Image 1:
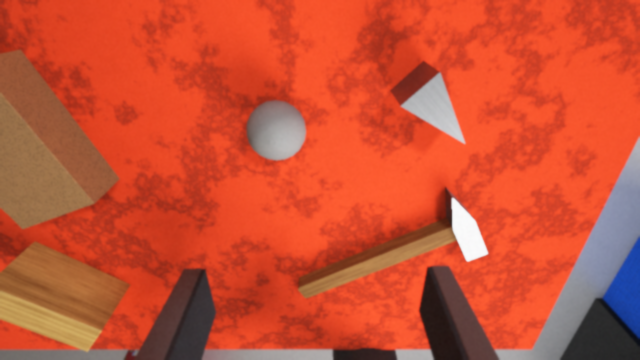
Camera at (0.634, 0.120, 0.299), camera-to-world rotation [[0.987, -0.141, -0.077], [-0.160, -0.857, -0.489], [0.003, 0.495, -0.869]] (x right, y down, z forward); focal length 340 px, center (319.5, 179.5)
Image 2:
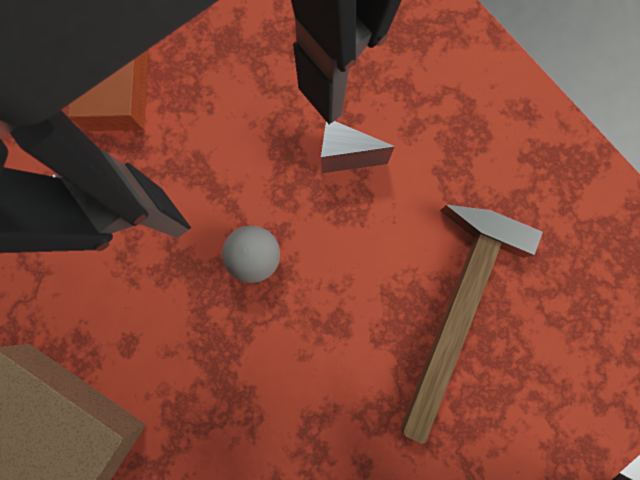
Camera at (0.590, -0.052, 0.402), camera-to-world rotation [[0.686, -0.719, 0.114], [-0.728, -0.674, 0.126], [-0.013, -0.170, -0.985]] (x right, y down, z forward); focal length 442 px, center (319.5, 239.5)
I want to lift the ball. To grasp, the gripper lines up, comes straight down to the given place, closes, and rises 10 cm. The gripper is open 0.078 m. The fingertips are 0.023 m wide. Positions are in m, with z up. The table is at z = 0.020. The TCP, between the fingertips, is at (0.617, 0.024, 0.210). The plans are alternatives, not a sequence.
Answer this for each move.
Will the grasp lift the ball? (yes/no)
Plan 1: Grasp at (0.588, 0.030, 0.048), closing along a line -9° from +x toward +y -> yes
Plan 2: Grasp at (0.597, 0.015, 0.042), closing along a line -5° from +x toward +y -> yes
